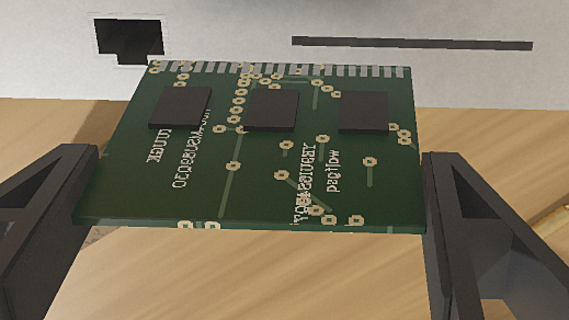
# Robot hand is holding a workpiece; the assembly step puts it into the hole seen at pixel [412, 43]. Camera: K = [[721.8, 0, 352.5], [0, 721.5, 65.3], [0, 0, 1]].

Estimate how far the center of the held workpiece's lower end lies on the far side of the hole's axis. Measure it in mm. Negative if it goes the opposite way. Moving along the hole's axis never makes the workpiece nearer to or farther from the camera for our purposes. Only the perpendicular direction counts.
-0.2
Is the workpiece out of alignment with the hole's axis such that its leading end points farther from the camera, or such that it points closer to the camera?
Closer
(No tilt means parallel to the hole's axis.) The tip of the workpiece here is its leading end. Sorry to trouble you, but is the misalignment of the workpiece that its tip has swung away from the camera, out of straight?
No
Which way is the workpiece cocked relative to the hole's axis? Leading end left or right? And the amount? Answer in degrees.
0 degrees
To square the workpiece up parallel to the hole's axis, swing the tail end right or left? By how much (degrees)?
0 degrees
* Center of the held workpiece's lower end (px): [281, 66]
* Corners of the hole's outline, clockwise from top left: [291, 36], [533, 41], [532, 50], [291, 45]
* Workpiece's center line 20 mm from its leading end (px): [267, 134]
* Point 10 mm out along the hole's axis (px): [415, 68]
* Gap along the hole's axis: 11.1 mm
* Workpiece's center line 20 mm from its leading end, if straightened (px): [268, 129]
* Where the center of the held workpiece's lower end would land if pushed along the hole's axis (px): [286, 38]
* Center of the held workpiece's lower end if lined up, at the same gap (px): [416, 71]
